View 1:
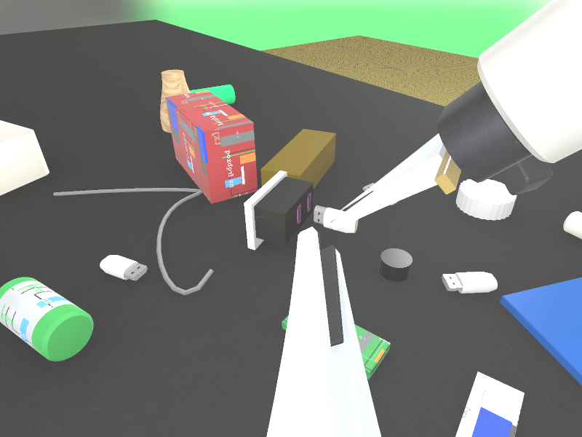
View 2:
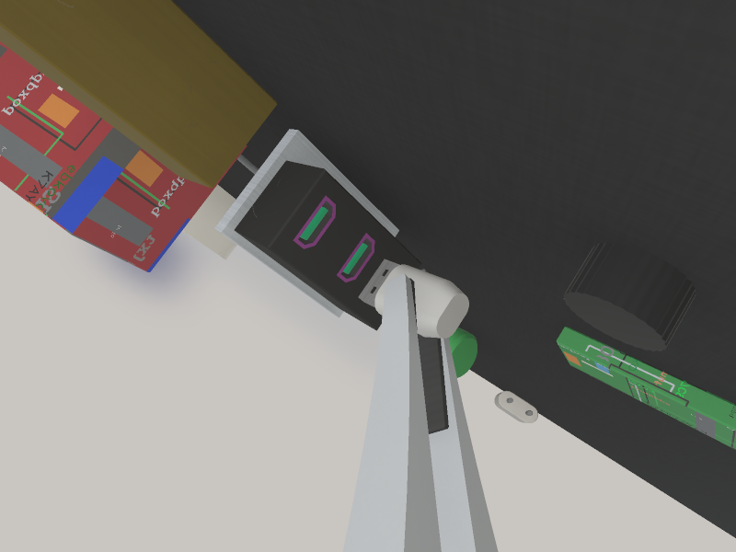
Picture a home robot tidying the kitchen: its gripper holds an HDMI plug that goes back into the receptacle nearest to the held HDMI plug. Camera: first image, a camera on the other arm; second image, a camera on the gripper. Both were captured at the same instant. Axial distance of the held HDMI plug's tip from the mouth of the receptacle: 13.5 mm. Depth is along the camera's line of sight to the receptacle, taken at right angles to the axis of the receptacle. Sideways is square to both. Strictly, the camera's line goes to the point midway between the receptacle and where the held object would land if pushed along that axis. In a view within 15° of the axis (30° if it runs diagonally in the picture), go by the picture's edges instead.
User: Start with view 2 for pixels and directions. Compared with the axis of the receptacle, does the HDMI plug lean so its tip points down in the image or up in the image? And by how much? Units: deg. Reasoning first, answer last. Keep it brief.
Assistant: Tip at (375, 281)
30 mm back along its center line: (443, 311)
If it were straight, that would be at (442, 313)
The difference has a component of 2.1 px up in the image
At about 3.89 px/mm, that's 2.1 / 3.89 = 0.5 mm
Its rear end leans asin(0.5 / 30) = 1° that way, so its tip points down in the image
=> Down, 1 degree
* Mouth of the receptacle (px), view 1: (298, 214)
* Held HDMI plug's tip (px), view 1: (314, 214)
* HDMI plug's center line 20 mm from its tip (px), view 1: (339, 220)
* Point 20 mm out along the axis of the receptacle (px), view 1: (322, 220)
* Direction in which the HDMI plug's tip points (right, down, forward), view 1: [-0.90, -0.25, 0.36]
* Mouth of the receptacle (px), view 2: (358, 259)
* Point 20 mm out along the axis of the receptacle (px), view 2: (396, 276)
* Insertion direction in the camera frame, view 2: [-0.58, -0.25, 0.77]
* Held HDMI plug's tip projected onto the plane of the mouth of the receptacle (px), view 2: (350, 270)
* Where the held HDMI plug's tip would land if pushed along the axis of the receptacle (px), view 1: (298, 210)
